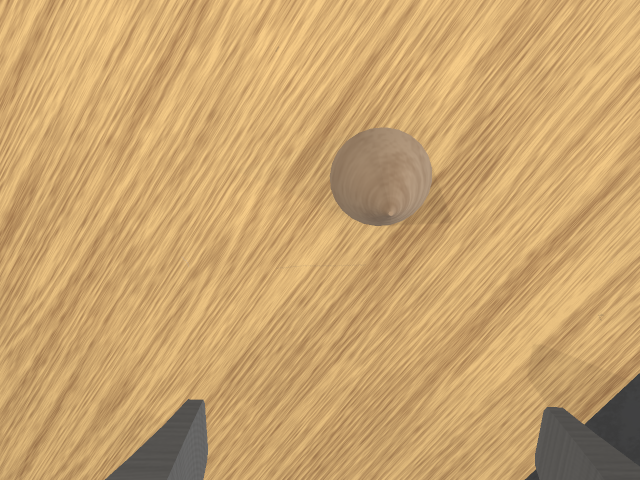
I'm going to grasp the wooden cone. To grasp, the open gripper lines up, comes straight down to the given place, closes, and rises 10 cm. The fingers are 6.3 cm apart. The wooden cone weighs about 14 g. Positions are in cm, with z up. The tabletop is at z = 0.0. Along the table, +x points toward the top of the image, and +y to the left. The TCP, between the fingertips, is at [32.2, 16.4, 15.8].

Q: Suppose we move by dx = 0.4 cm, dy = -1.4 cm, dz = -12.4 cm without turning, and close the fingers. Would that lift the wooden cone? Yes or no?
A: Yes

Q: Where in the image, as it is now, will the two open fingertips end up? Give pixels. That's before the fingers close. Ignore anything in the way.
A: [304, 198] and [470, 201]

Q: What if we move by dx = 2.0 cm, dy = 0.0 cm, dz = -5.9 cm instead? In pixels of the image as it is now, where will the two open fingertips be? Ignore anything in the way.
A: [242, 218] and [477, 223]
